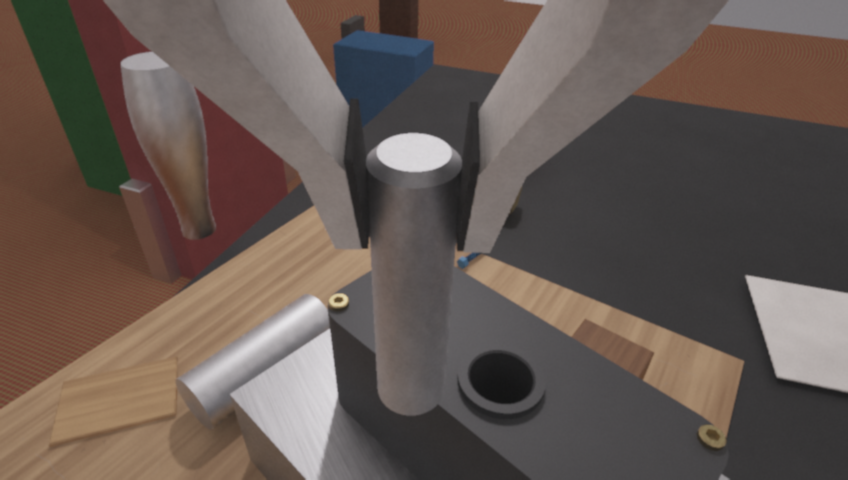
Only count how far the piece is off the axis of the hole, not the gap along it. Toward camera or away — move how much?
11 mm away from the camera.

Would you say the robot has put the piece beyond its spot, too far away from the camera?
No

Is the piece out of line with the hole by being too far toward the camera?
Yes

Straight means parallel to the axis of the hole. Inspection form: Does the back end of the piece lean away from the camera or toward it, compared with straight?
The back end leans 2.4° toward the camera.

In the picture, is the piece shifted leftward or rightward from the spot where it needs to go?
It's shifted leftward.
